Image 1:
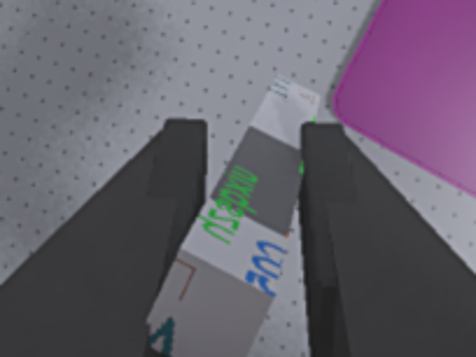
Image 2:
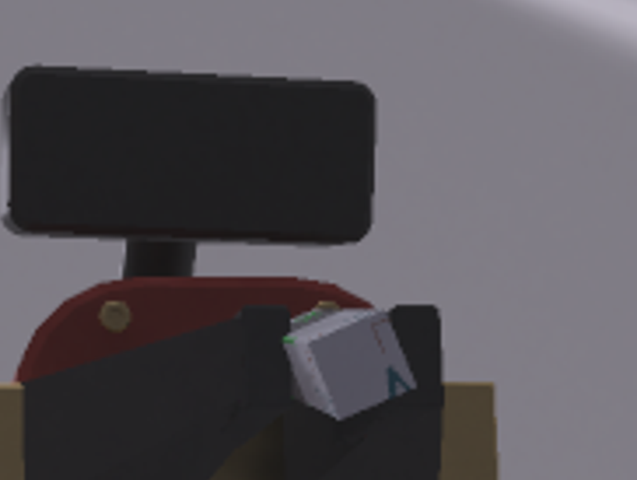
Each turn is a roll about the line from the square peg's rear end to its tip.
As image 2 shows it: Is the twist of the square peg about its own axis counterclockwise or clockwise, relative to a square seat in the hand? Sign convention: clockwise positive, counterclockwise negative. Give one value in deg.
-23.2

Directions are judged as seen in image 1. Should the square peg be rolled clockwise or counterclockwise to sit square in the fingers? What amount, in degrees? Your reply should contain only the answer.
23.2° counterclockwise

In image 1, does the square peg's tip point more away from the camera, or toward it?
away

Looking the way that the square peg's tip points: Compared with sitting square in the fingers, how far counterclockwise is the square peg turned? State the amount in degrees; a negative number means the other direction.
-23.2
